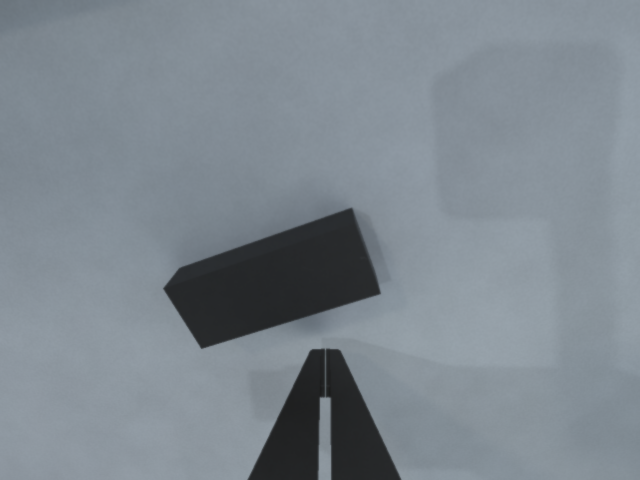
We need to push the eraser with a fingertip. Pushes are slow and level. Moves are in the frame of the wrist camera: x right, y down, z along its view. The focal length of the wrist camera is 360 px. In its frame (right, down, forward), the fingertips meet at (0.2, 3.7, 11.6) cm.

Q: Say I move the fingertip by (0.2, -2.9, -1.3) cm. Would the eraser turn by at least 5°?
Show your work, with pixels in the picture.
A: The push goes from (325, 353) to (334, 266).
In the picture, it goes mostly up.
The center of mass is at (274, 280).
The push's line passes right of the center of mass.
Pushing up, right of the center of mass, turns it counterclockwise.
Answer: Yes
